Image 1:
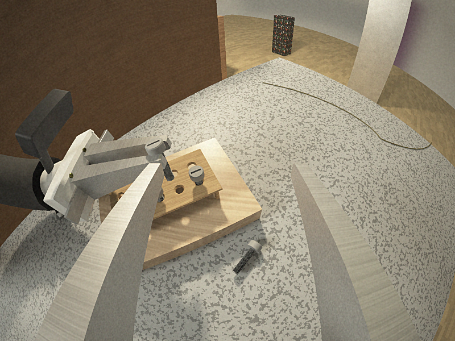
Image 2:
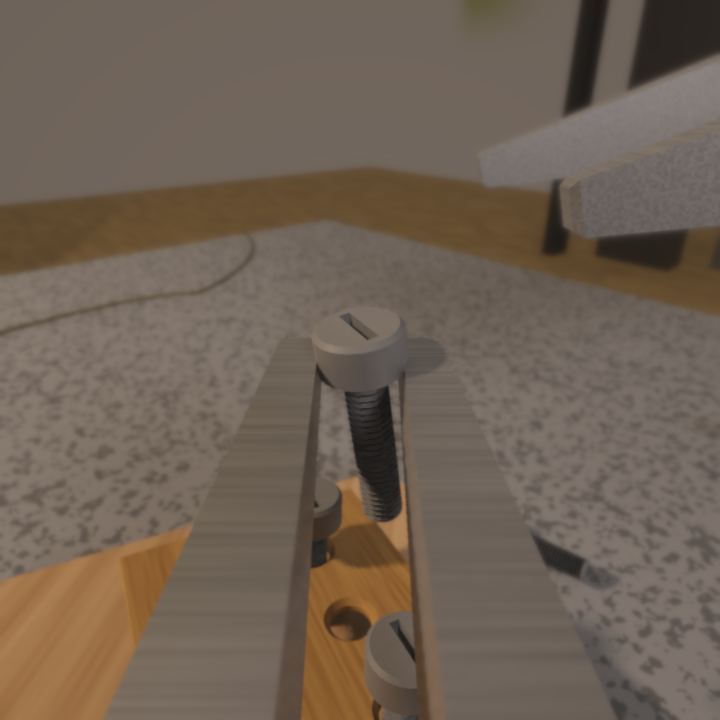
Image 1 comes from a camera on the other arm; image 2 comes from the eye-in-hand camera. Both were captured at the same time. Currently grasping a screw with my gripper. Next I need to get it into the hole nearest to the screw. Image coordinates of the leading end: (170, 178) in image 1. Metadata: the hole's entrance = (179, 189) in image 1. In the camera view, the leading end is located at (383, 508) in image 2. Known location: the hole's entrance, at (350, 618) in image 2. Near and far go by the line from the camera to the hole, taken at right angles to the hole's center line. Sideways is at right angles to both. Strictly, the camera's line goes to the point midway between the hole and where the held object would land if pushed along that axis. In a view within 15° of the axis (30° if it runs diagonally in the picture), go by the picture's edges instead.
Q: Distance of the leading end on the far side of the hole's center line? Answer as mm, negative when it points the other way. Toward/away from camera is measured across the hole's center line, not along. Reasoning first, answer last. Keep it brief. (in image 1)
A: Image 1: leading end at (170, 178), hole at (179, 189)
Image 2: leading end at (383, 508), hole at (350, 618)
Let g be the gap along the axis, d the offset away from image 1's camera, and s the offset to the right in image 1
s ≈ -2.6 mm
In image 1 it looks 12.4 mm out along the axis: 0.57 g + 0.82 d + 0.01 s = 12.4
In image 2 it looks 19.6 mm out along the axis: 0.65 g - 0.39 d + 0.65 s = 19.6
Solving: g = 29.5 mm, d = -5.4 mm
So: -5.4
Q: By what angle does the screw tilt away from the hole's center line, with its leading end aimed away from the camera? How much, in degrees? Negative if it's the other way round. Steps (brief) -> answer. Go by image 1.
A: Leading end at (170, 178)
30 mm back along its center line: (158, 153)
If it were straight, that would be at (160, 156)
The difference has a component of 4.3 px further from the camera
At about 0.87 px/mm, that's 4.3 / 0.87 = 4.9 mm
Its top leans asin(4.9 / 30) = 9° that way, so its leading end points nearer to the camera
So: -9
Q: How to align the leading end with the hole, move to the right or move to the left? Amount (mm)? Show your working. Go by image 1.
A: Leading end at (170, 178), hole at (179, 189)
Gap along the axis ≈ 29.7 mm
Pushed straight in, it lands at (178, 194)
Its miss has a component of 2.5 px to the left
Scale that way ≈ 0.96 px/mm
Offset = 2.5 / 0.96 = 2.6 mm
So: Right, 2.6 mm
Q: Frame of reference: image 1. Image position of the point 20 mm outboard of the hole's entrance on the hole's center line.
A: (174, 178)
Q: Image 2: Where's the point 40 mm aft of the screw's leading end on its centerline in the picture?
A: (358, 327)
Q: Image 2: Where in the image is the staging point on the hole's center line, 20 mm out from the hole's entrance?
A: (351, 547)
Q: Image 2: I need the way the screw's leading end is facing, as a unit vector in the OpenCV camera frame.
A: [0.12, 0.85, 0.51]
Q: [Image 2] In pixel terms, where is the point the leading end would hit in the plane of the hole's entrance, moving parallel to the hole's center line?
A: (378, 616)
